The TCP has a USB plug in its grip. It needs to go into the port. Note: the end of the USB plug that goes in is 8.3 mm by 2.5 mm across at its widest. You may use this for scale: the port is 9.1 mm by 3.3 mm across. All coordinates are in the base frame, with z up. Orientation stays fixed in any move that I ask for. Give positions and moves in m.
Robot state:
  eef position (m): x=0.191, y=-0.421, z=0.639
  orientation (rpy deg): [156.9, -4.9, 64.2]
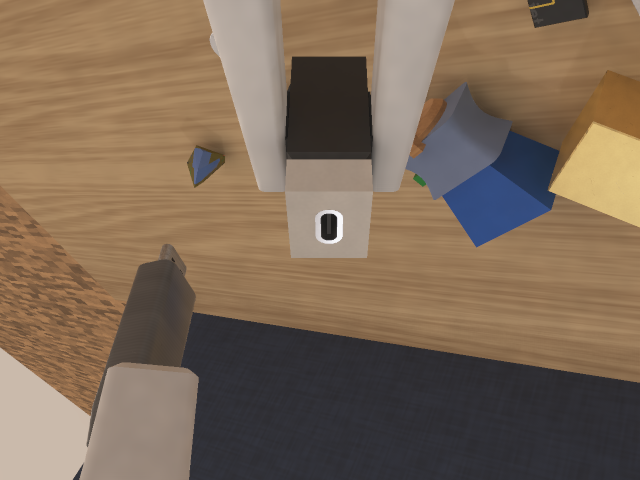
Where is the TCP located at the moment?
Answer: x=0.191, y=-0.421, z=0.639

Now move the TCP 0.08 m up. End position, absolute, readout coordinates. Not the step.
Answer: x=0.191, y=-0.421, z=0.719
